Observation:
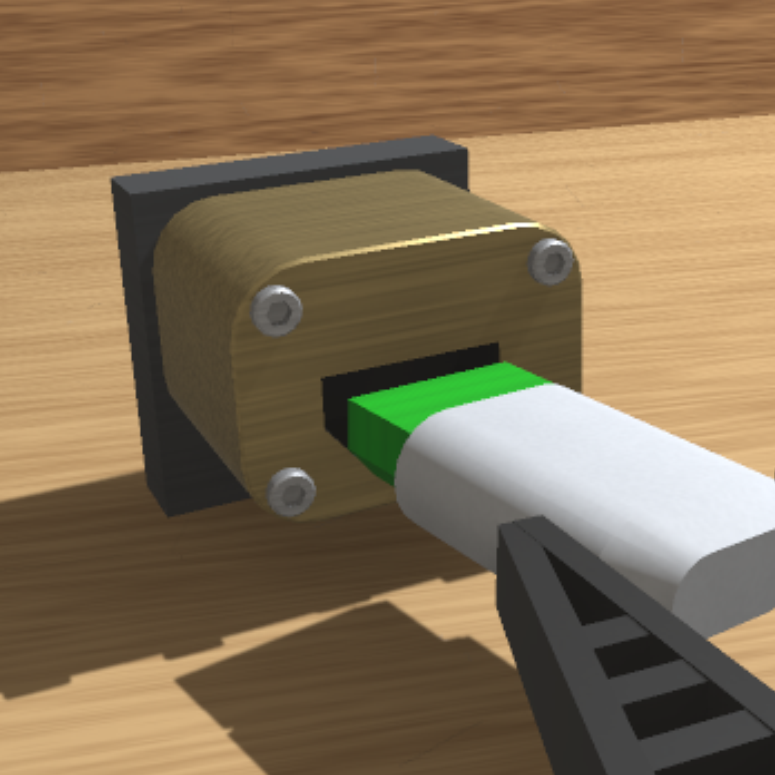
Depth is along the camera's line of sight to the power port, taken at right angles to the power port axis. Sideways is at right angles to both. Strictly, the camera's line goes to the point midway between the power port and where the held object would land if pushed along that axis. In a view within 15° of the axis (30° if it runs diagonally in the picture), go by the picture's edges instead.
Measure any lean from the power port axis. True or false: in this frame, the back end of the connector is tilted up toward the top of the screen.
True
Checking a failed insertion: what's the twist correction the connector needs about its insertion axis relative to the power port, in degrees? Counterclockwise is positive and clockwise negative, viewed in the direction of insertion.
3°
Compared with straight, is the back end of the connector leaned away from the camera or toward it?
Away from the camera
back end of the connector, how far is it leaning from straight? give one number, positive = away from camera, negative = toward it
+8°
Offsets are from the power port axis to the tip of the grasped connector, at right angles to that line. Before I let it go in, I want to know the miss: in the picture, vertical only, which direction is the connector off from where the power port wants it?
Down
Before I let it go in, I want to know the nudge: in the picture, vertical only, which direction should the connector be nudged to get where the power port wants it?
Up
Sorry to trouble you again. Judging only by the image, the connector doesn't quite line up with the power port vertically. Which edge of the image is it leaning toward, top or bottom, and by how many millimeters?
Bottom, 1 mm
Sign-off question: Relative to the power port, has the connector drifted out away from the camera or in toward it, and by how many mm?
Out away from the camera, 1 mm
